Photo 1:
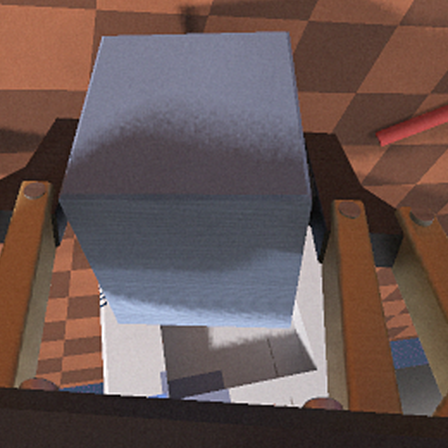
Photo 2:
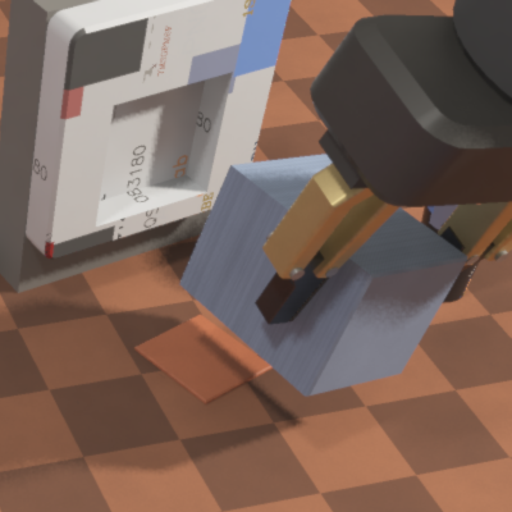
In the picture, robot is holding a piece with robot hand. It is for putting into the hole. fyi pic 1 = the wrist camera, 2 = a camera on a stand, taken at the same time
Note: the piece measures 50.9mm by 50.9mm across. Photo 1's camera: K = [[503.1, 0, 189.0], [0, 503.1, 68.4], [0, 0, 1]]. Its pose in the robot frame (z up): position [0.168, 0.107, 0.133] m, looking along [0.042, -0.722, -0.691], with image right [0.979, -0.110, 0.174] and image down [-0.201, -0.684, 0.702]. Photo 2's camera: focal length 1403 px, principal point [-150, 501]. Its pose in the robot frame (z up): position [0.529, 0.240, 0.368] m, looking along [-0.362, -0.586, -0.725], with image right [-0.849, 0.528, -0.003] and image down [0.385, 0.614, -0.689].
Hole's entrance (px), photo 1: [227, 306]
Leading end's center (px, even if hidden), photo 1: [205, 245]
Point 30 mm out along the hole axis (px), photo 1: [231, 275]
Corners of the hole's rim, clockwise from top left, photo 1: [150, 252], [274, 231], [317, 369], [169, 400]
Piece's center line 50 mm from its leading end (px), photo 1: [195, 156]
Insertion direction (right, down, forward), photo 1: [0.01, 0.70, 0.71]
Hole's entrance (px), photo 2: [162, 151]
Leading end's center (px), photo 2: [251, 218]
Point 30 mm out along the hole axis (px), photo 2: [208, 190]
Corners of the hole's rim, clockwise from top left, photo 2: [113, 105], [232, 71], [207, 192], [95, 226]
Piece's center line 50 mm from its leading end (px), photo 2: [344, 293]
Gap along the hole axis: 46.9 mm
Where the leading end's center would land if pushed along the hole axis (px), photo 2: [178, 156]
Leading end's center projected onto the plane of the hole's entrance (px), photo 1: [204, 298]

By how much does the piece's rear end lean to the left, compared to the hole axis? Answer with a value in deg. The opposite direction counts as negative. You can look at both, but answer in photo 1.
+4

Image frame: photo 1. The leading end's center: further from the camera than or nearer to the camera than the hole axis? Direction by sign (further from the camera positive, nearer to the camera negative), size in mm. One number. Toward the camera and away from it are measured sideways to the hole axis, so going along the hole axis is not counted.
+2.2

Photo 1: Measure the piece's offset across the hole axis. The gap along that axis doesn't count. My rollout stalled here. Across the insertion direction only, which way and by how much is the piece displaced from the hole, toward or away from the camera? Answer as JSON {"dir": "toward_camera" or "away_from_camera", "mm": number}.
{"dir": "away_from_camera", "mm": 2.2}

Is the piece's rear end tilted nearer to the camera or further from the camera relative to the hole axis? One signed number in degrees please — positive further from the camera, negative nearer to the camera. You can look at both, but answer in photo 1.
+1

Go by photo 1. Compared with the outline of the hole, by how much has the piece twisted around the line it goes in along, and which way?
Clockwise, 13°.

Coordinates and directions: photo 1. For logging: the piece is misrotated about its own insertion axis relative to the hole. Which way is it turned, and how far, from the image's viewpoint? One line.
clockwise 13 degrees
